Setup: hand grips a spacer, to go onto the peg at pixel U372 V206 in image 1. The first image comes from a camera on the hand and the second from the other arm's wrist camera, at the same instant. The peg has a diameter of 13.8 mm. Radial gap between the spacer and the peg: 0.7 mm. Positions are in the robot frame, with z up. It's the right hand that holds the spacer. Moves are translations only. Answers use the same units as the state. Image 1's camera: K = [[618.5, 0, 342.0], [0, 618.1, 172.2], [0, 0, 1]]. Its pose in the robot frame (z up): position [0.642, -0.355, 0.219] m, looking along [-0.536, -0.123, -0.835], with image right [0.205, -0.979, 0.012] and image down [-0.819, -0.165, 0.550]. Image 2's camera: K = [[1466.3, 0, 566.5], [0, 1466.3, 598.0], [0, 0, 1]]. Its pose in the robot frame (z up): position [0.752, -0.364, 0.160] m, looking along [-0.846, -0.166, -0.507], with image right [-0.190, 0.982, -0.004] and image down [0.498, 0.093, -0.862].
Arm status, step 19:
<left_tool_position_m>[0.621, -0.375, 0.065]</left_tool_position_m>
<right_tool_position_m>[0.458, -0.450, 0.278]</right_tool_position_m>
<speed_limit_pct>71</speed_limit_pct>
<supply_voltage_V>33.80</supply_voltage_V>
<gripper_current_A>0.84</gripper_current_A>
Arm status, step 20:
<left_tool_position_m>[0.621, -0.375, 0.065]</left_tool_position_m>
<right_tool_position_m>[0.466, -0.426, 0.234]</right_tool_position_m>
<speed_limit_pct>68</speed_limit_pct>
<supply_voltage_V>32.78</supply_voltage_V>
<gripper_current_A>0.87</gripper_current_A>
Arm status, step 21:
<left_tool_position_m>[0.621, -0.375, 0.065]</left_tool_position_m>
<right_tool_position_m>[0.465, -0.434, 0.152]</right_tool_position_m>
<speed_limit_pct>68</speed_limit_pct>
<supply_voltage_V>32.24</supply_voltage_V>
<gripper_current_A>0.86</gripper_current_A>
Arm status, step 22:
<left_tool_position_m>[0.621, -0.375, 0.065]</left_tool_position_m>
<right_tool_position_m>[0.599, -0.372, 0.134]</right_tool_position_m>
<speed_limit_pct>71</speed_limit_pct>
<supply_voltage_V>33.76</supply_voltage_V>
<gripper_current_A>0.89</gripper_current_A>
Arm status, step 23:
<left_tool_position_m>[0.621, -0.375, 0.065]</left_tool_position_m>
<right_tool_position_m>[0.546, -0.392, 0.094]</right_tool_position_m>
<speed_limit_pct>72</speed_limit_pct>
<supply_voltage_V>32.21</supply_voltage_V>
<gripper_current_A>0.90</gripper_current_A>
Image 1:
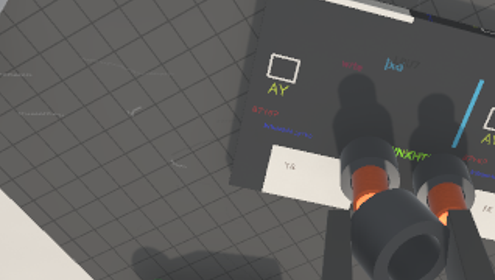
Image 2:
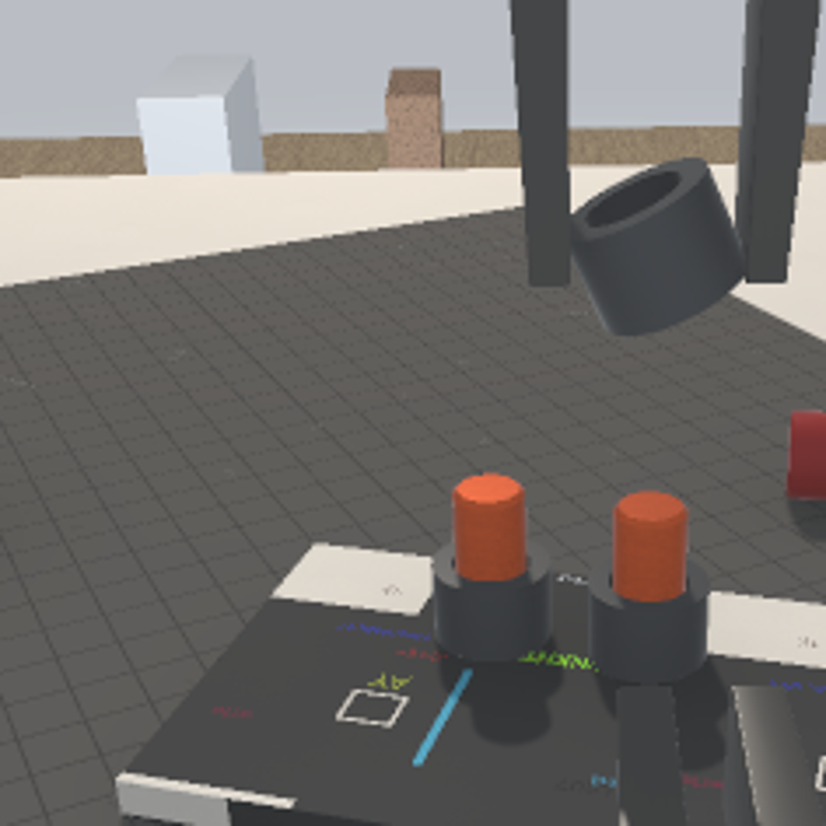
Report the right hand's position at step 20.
[0.466, -0.426, 0.234]

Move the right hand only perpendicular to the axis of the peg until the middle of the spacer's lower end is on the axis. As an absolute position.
[0.515, -0.399, 0.094]
